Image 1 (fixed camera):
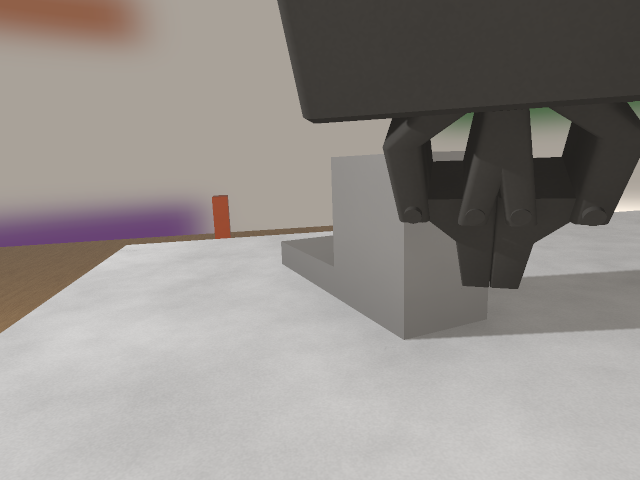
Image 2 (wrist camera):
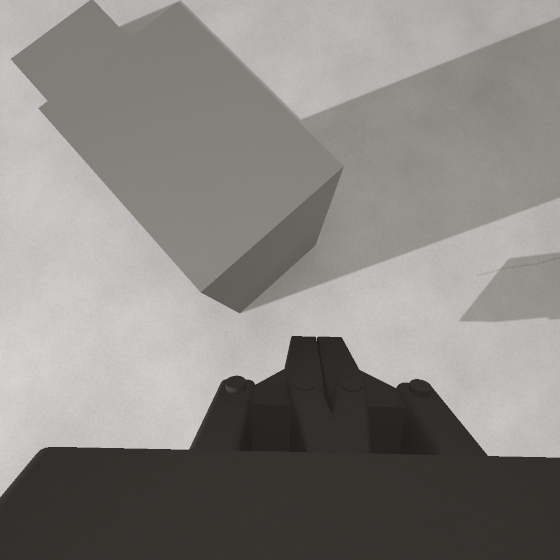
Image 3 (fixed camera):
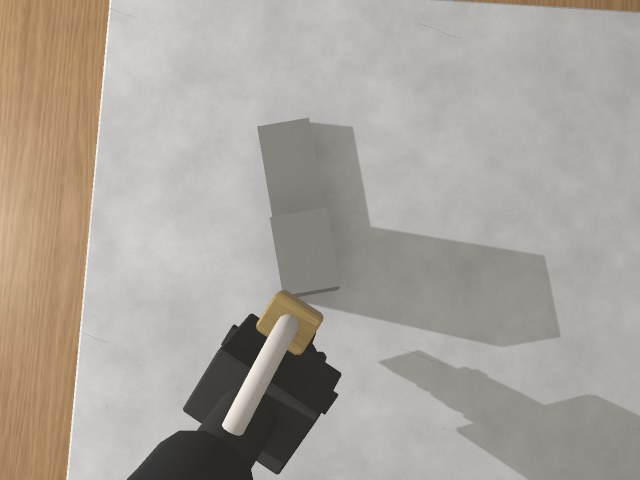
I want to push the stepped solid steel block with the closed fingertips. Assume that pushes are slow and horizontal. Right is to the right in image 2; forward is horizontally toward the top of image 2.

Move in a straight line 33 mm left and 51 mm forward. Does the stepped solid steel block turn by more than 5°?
No
